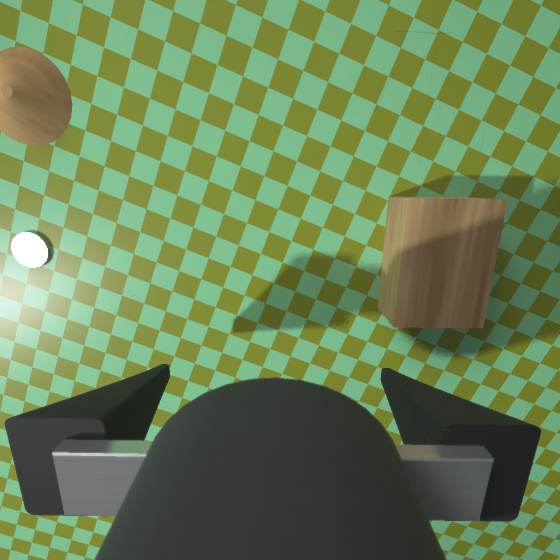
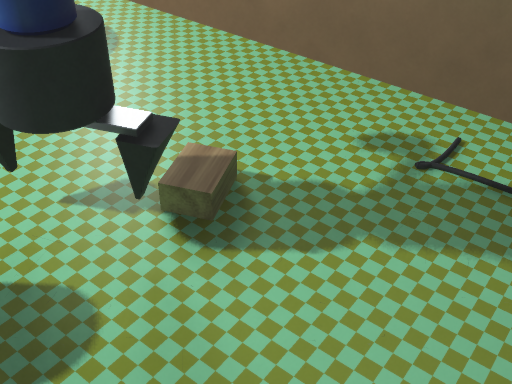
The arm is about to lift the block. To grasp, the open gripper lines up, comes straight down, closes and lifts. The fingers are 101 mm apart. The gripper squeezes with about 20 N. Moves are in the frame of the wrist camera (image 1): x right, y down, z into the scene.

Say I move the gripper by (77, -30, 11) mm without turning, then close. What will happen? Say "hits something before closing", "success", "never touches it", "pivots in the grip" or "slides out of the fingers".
success

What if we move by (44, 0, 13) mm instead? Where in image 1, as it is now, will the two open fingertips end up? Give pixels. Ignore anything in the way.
(263, 363) and (458, 366)

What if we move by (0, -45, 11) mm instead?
(176, 276) and (374, 280)
